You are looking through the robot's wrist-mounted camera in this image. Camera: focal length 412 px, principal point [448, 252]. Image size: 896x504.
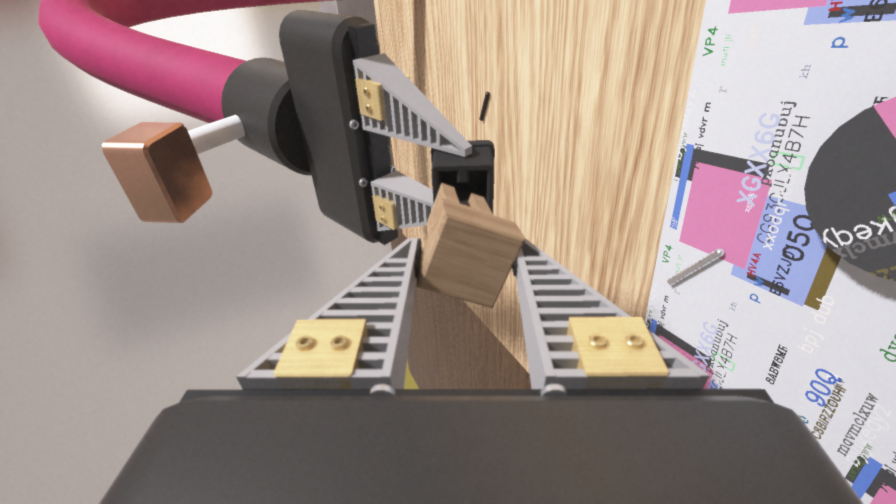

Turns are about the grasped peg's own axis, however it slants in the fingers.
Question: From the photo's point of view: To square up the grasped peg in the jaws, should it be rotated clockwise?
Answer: No
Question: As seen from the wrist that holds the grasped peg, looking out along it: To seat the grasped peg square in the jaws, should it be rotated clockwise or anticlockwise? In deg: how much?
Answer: 22° anticlockwise
